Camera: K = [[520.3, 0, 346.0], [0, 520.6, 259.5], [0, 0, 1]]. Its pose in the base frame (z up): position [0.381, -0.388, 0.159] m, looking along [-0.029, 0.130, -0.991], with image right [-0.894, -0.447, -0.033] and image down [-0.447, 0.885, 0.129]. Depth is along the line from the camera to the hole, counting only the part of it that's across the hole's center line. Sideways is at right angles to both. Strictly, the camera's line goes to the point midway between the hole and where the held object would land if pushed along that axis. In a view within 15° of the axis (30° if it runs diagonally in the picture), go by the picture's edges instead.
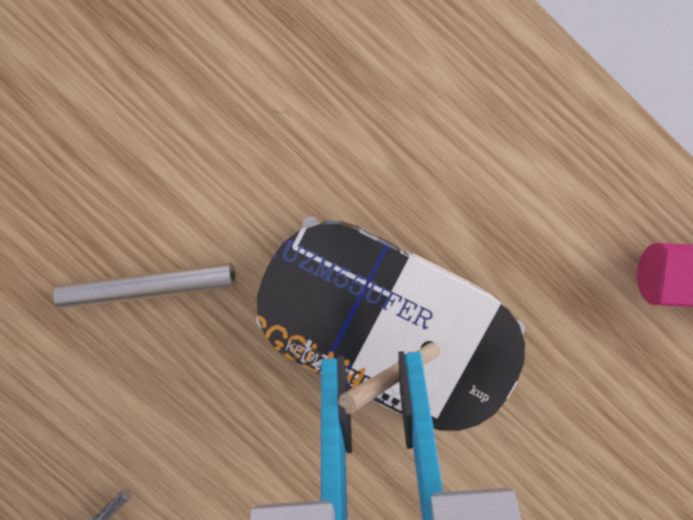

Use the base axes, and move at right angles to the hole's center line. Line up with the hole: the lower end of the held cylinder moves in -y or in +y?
+y
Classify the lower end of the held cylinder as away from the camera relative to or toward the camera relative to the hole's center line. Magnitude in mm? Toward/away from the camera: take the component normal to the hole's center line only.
toward, 2.3 mm
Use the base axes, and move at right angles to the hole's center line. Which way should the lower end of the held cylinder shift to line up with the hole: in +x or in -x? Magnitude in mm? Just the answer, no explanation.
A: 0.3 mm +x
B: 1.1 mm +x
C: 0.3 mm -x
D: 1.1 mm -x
D
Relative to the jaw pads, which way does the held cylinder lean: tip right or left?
right
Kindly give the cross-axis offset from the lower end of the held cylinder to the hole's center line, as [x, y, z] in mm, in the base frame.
[-1.1, 2.3, 0.0]
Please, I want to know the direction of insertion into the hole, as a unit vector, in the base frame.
[0.00, 0.00, -1.00]
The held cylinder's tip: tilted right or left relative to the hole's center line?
right
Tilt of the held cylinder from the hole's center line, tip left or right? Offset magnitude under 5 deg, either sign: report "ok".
right
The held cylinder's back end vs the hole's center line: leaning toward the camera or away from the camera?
toward
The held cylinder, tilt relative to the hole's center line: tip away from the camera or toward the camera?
away
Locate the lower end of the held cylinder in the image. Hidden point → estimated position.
[433, 349]
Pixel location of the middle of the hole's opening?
[429, 349]
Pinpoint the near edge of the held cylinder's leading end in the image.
[431, 342]
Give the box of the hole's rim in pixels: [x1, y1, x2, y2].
[420, 340, 437, 357]
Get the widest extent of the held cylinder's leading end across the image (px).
15 px
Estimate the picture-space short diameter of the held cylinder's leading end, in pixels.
13 px
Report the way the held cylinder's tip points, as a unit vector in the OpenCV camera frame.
[0.54, -0.11, 0.83]
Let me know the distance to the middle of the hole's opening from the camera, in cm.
15.2 cm
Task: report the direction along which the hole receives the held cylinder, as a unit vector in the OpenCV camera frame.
[0.03, -0.13, 0.99]
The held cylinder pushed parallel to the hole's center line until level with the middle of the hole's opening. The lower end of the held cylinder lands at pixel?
[429, 340]
